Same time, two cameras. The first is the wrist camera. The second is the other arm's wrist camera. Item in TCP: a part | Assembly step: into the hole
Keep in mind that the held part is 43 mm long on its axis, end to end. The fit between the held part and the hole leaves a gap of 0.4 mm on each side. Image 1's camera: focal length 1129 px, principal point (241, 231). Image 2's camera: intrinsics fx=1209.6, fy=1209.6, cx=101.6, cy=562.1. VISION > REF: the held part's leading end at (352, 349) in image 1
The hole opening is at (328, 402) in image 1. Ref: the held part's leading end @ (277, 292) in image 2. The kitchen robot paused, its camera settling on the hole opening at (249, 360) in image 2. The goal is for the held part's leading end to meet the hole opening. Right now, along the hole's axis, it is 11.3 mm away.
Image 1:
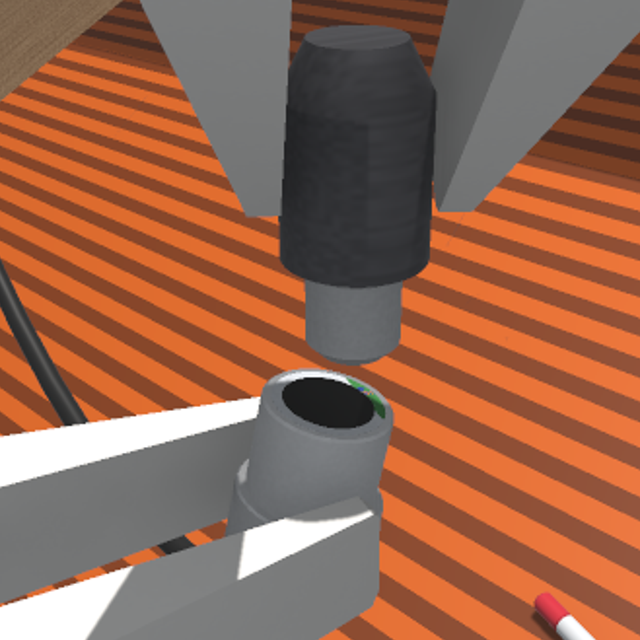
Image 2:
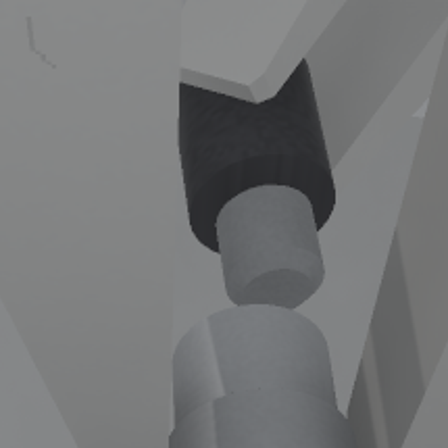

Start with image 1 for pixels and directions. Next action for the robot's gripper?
Tilt the part's tail end 10.0° right, pivoting on its tip. Shift the part 1.7 mm left and 4.0 mm away from the camera. Then guide it straight in.
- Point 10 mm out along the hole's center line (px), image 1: (341, 341)
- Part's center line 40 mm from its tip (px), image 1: (356, 59)
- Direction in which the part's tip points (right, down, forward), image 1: [0.02, 0.92, 0.39]
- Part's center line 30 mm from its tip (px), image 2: (246, 121)
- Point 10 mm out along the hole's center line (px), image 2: (244, 305)
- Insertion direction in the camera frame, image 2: [0.00, 0.81, -0.58]
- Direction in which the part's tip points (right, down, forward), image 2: [0.08, 0.89, -0.45]
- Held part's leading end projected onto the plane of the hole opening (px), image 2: (284, 354)
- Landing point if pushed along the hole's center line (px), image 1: (336, 419)
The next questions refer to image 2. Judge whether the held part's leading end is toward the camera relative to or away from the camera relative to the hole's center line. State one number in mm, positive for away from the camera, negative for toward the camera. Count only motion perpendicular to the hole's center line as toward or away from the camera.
-0.2
